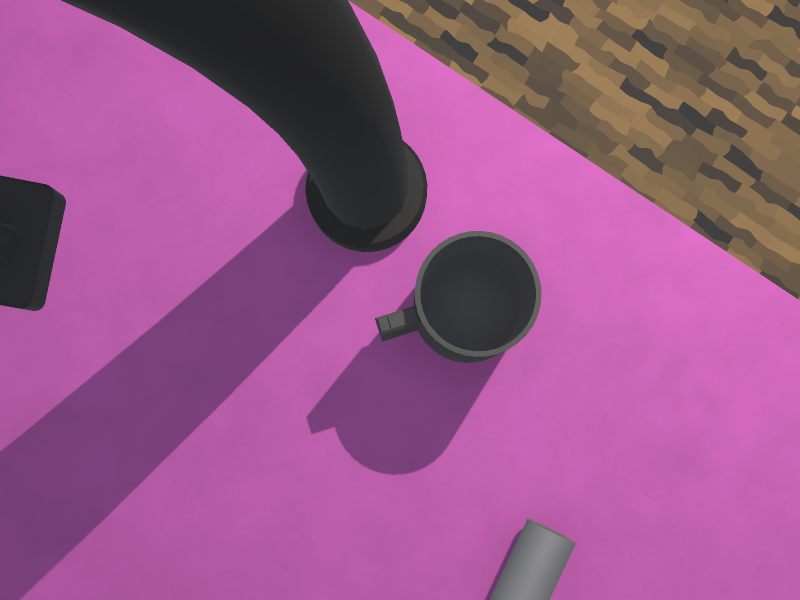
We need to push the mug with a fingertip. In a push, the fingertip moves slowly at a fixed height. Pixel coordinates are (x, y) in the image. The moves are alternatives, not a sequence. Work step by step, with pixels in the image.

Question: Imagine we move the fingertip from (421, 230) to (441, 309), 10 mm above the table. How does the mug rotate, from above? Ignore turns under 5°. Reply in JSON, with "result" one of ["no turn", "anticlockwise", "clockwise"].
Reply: Center of mass: (463, 304)
Looking along the push, its line passes 14 mm right of the center of mass.
Pushing on the right turns it counterclockwise.
Answer: {"result": "anticlockwise"}

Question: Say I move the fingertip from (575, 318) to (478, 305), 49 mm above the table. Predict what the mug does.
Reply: Center of mass: (463, 304)
The line of the push goes through the center of mass.
That leaves almost no lever to turn it.
Answer: It slides along with almost no turn.

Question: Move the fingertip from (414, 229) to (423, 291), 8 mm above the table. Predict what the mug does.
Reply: Center of mass: (463, 304)
Looking along the push, its line passes 25 mm right of the center of mass.
Pushing on the right turns it counterclockwise.
Answer: It slides, and turns counterclockwise by about 15° (seen from above).

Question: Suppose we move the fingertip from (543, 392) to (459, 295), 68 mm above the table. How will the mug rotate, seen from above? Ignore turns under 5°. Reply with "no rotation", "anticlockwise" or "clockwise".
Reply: Center of mass: (463, 304)
Looking along the push, its line passes 1 mm left of the center of mass.
That leaves almost no lever to turn it.
Answer: no rotation
